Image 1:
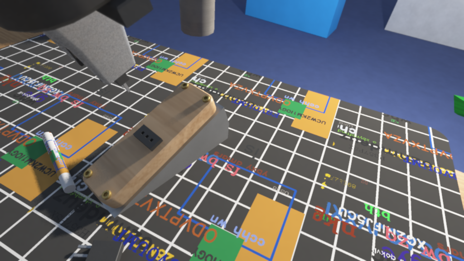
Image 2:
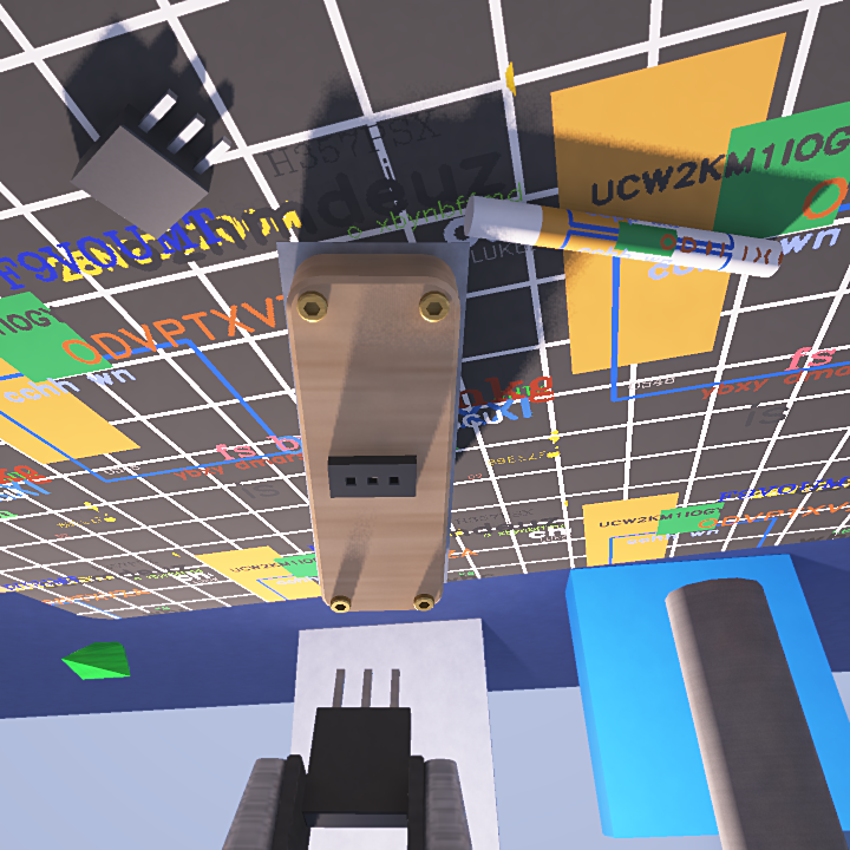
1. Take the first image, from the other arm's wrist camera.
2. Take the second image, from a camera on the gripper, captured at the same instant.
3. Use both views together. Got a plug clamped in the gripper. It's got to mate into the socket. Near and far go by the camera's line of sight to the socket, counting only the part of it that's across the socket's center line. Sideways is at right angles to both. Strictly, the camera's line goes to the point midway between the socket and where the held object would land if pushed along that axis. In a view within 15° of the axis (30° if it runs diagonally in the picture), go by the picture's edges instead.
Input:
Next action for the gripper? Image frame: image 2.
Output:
Tilt the plug's tail end 3° right, pivoting on its tip. Move the plug 7.6 mm toward the camera. Then guide it straight in.
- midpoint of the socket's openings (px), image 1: (146, 136)
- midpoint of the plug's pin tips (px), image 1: (123, 87)
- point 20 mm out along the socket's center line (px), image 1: (133, 120)
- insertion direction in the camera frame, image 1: [0.17, 0.53, 0.83]
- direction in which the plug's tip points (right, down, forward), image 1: [0.12, 0.53, 0.84]
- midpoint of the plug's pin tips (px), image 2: (368, 671)
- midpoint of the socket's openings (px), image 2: (372, 481)
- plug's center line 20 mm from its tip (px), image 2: (359, 786)
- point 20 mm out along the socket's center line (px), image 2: (370, 545)
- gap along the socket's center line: 44.0 mm
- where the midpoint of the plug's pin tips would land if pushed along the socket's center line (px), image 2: (373, 504)
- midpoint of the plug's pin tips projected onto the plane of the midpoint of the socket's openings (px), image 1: (155, 128)
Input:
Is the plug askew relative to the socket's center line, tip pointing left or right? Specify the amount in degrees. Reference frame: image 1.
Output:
left, 2°
